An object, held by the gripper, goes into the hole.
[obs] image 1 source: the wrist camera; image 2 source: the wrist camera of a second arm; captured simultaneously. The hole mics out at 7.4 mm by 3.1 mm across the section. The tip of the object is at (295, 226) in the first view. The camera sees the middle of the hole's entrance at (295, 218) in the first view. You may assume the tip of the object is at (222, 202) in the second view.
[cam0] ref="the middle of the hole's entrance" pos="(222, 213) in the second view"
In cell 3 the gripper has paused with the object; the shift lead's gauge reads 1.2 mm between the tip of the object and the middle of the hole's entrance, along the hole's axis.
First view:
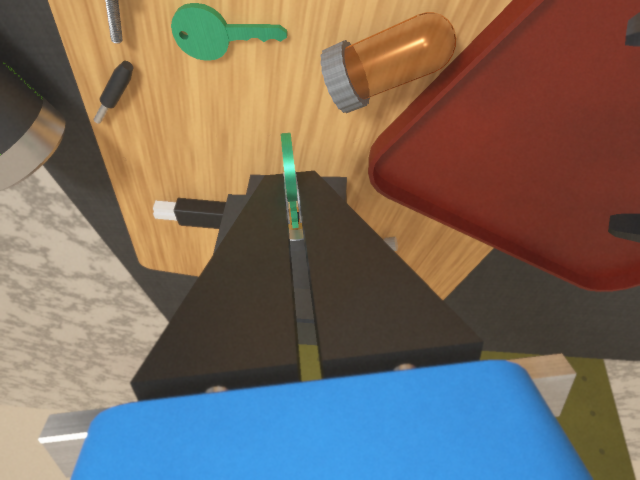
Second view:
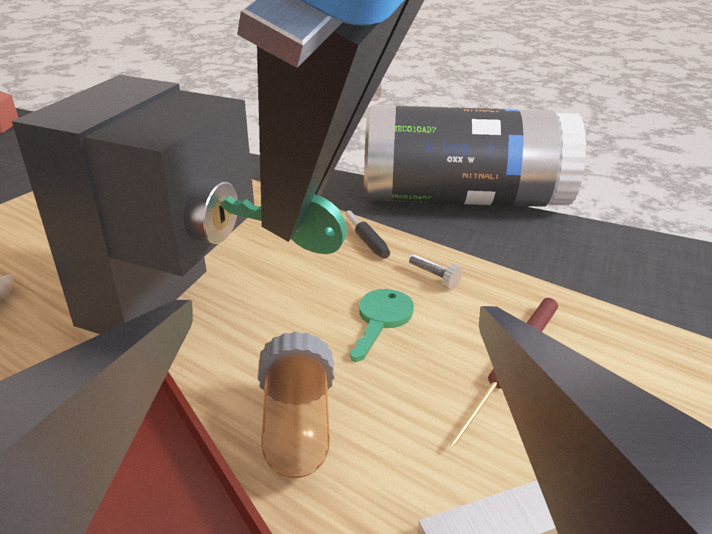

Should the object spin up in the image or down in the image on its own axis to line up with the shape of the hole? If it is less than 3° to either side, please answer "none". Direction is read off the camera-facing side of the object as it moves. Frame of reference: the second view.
up

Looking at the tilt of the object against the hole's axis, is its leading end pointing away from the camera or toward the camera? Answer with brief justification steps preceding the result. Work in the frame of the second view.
If it were straight, the object would be seen about 59° from end-on
It's seen about 58° from end-on
Its rear end leans 59 - 58 = 1° toward the camera, so its leading end points away from the camera
=> away

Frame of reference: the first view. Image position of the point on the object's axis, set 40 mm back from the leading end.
(288, 163)

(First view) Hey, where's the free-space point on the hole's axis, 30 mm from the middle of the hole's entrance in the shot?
(288, 173)

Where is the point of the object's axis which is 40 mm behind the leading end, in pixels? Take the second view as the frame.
(318, 225)

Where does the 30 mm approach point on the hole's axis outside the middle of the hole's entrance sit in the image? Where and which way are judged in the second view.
(293, 229)

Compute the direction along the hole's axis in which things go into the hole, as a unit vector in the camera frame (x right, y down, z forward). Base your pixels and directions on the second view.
[-0.93, -0.21, 0.31]

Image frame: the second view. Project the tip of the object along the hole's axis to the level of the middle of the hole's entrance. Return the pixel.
(219, 201)

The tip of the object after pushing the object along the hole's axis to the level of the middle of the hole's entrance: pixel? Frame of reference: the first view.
(295, 227)
